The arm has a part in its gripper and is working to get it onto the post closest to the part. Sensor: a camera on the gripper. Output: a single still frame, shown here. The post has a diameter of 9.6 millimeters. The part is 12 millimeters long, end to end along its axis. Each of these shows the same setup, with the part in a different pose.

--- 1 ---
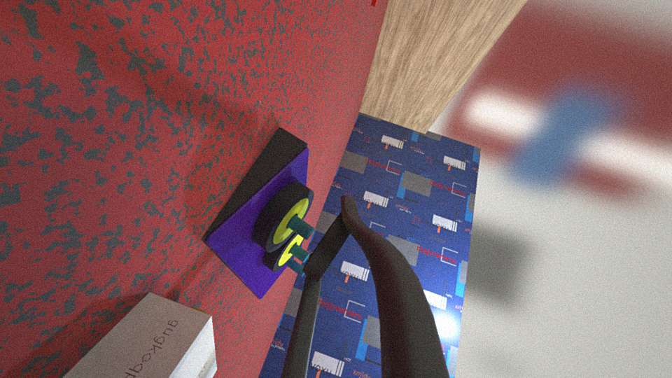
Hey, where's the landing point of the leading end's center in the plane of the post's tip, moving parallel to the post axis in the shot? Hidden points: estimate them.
(313, 230)
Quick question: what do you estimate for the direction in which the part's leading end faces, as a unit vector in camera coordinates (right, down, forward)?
[-0.83, -0.55, 0.11]

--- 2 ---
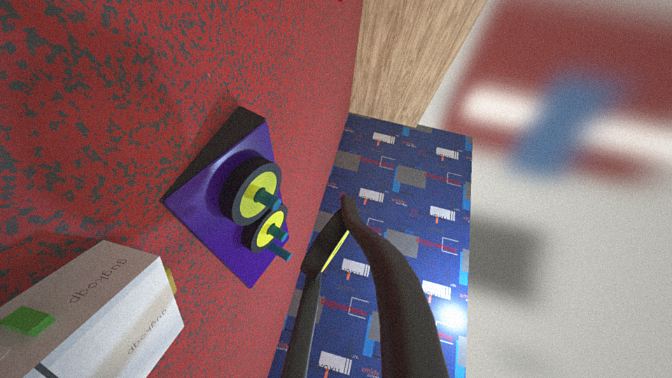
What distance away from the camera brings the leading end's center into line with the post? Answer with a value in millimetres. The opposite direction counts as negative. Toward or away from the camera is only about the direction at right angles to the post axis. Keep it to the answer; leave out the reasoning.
-2.0
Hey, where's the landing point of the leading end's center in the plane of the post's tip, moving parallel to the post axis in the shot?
(275, 209)
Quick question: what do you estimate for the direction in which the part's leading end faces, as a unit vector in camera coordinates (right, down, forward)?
[-0.82, -0.53, 0.19]

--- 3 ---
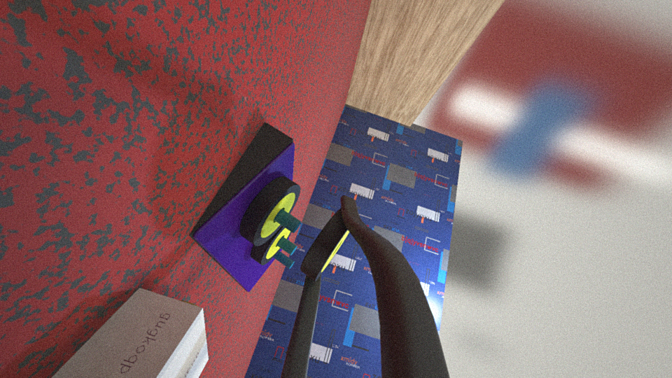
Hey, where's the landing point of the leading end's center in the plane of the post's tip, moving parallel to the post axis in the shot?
(299, 222)
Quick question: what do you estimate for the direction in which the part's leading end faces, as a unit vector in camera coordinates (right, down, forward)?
[-0.82, -0.53, 0.19]

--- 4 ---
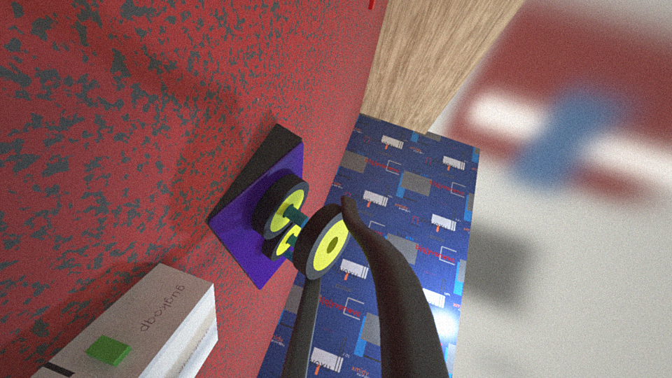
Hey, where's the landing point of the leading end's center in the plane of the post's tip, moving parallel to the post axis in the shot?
(301, 223)
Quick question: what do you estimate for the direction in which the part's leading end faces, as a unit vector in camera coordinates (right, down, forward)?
[-0.80, -0.40, 0.45]
